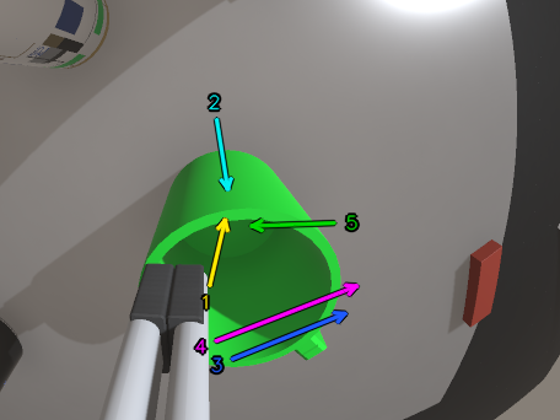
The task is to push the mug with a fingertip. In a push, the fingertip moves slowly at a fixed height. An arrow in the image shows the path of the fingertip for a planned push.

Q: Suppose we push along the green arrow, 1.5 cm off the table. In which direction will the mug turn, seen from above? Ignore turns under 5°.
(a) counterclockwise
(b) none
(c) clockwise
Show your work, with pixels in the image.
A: The push goes from [334, 223] to [252, 225].
In the image, it goes mostly left.
The center of mass is at [239, 246]. Projected to the push's height, it's at [235, 226].
The push's line passes through the center of mass.
Pushing left, through the center of mass, slides it with almost no turn.
Answer: b
